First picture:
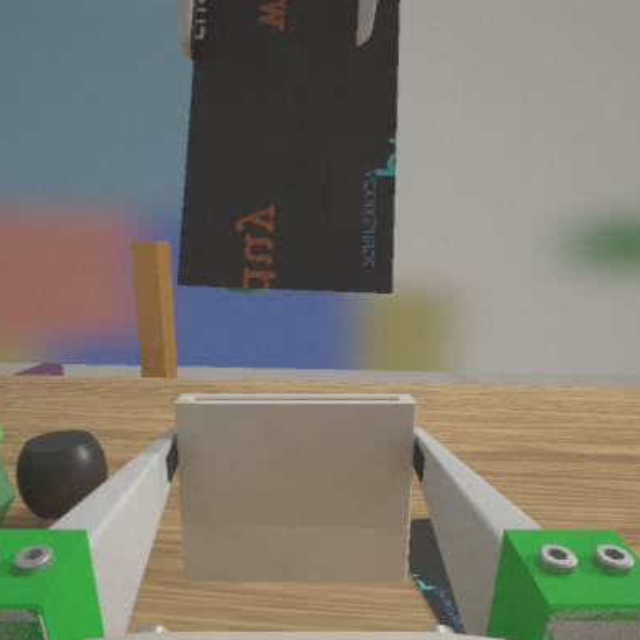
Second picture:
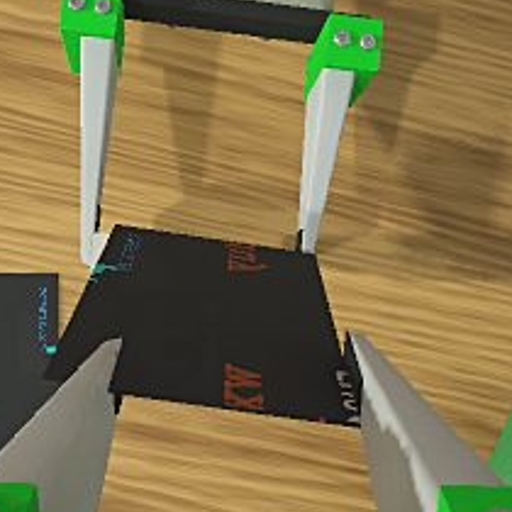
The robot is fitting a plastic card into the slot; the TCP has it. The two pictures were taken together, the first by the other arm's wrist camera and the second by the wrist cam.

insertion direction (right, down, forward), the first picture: [0.00, 0.97, 0.23]
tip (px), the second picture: (215, 240)
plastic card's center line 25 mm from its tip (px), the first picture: (288, 194)
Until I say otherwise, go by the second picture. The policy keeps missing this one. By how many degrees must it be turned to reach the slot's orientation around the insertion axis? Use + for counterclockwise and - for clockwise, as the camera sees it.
2°
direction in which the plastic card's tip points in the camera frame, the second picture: [0.02, -0.37, 0.93]
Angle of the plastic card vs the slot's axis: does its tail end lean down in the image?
yes
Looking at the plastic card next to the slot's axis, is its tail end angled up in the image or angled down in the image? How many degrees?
20° down
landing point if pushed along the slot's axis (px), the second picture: (209, 242)
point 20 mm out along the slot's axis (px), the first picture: (295, 325)
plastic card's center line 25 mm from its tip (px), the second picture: (212, 273)
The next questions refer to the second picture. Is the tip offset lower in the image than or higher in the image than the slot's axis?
higher
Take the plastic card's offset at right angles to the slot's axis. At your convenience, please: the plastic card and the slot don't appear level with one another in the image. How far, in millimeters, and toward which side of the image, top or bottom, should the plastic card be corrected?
Toward the bottom, 6.4 mm
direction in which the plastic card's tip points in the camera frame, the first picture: [-0.05, 0.99, -0.12]
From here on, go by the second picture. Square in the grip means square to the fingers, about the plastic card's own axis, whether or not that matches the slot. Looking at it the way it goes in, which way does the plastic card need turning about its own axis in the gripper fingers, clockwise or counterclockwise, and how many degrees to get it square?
9° counterclockwise
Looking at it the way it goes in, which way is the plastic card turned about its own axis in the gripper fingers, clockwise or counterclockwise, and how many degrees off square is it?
9° clockwise
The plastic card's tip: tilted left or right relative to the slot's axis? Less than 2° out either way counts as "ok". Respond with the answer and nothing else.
right
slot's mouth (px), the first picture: (295, 398)
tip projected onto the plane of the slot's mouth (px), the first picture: (284, 404)
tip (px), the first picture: (284, 289)
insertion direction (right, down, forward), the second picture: [-0.07, -0.03, 1.00]
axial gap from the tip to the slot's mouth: 29.8 mm
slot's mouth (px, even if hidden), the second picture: (197, 263)
